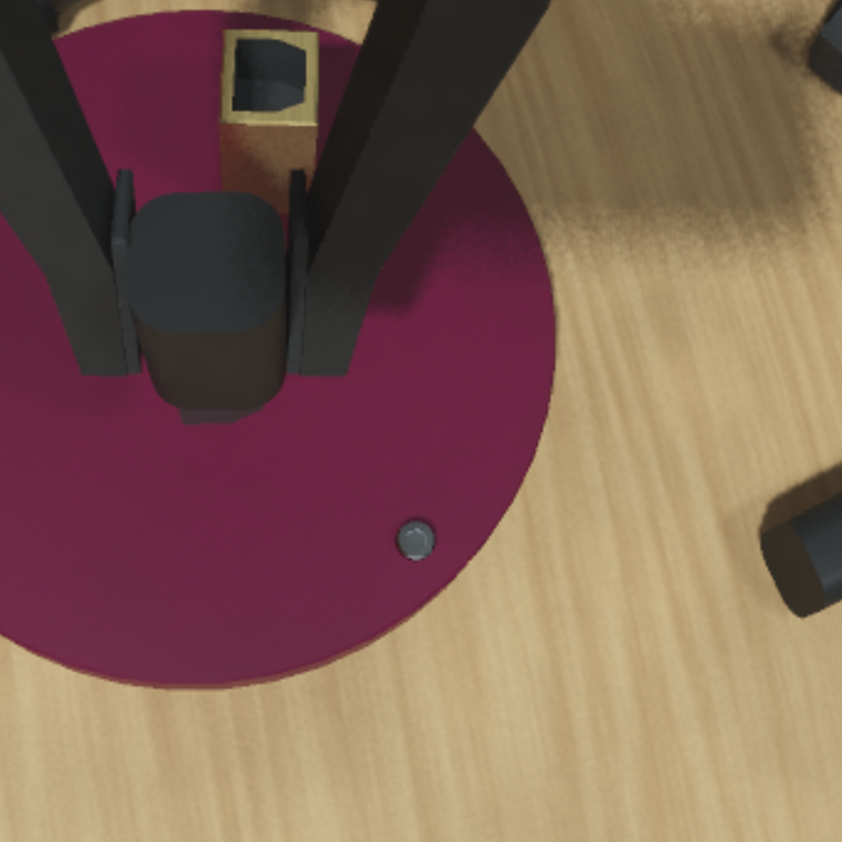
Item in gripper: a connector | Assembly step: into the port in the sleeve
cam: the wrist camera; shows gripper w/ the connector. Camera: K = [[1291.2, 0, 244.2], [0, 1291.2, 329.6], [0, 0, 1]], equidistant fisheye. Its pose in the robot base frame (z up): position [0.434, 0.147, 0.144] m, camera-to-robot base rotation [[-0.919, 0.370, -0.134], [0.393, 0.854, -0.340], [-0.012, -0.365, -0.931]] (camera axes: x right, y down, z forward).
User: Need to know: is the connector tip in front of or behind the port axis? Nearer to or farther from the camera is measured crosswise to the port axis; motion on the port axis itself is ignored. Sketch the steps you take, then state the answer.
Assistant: Tip at (222, 377), port at (269, 74)
Gap along the axis ≈ 1.8 mm
Pushed straight in, it lands at (223, 382)
Its miss has a component of 306.9 px toward the viewer
Scale that way ≈ 6.72 px/mm
Offset = 306.9 / 6.72 = 45.7 mm
Answer: In front
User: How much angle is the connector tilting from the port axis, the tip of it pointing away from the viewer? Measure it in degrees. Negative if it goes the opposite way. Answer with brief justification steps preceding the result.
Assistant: Tip at (222, 377)
30 mm back along its center line: (209, 288)
If it were straight, that would be at (214, 281)
The difference has a component of 6.5 px toward the viewer
At about 8.86 px/mm, that's 6.5 / 8.86 = 0.7 mm
Its tail end leans asin(0.7 / 30) = 1° that way, so its tip points away from the viewer
Answer: 1
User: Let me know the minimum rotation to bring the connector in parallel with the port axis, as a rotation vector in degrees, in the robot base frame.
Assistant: [1, -1, 0]
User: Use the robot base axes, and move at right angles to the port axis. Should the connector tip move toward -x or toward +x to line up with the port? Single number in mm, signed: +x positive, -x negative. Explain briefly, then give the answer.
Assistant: Move to the right ≈ 7.1 mm, along [-0.93, 0.38, 0.00]
Move away from the viewer ≈ 45.7 mm, along [-0.38, -0.93, 0.00]
x: 7.1 × -0.93 + 45.7 × -0.38 = -24.0 mm
Answer: -24.0
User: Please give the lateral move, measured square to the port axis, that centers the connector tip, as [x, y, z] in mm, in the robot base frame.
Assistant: [-23.8, -39.7, 0.0]
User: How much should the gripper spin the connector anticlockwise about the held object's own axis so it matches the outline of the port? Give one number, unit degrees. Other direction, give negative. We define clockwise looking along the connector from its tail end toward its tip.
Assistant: -2
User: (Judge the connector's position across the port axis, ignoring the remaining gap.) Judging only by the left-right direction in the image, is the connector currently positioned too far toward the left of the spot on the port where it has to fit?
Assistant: Yes
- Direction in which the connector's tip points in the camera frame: [0.03, 0.34, 0.94]
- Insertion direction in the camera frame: [0.01, 0.37, 0.93]
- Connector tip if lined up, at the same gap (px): (269, 68)
